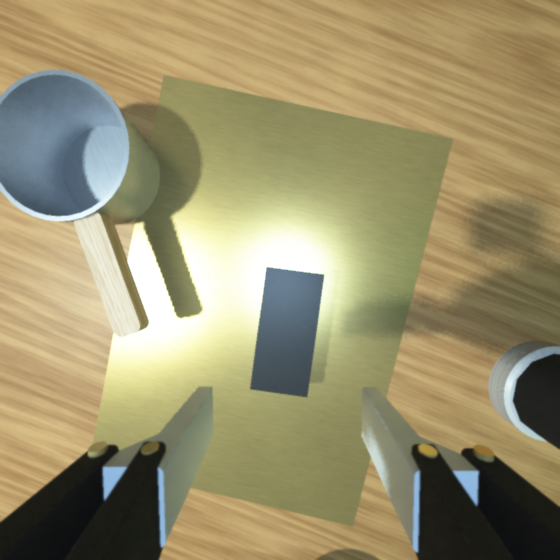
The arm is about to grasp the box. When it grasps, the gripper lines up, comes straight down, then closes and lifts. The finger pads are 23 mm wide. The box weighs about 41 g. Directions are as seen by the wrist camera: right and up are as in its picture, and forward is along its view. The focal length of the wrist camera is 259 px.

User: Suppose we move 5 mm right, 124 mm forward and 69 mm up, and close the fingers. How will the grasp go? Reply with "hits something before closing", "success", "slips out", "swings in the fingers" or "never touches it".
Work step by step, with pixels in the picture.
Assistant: Open fingertips: (253, 269) and (325, 269)
Their height above the table: 14 mm
Way in: clear.
The fingers overlap it by 15 mm from their tips.
Width at the pads: 52 mm
Once gripped, the pads press on it head-on.
Weight: about 41 g
Center of mass: (286, 328), 52 mm horizontally from the middle of where it's gripped
The pads can hold that.
Answer: success

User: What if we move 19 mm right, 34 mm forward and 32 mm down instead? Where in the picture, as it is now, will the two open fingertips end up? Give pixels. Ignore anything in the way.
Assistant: (260, 436) and (376, 437)

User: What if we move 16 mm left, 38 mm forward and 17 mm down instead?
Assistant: (202, 406) and (314, 407)
